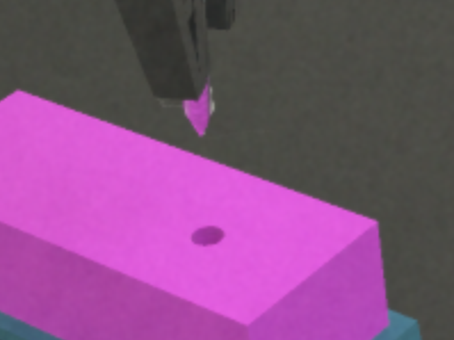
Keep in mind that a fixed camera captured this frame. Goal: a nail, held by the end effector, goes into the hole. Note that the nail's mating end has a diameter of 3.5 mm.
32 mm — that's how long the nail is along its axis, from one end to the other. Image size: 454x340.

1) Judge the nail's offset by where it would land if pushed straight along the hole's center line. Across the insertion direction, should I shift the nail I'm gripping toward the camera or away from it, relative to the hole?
I should shift it toward the camera.

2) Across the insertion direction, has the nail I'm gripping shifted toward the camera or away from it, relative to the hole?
It has shifted away from the camera.

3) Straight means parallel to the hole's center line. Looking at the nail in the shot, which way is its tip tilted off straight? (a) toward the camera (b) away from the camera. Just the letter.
b

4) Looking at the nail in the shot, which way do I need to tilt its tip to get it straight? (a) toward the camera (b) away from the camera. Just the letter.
a

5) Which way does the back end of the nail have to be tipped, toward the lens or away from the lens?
Away from the lens

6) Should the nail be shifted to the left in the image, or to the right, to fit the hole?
It should be shifted to the left.

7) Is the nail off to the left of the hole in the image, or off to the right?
It's off to the right.

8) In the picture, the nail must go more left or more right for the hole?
More left
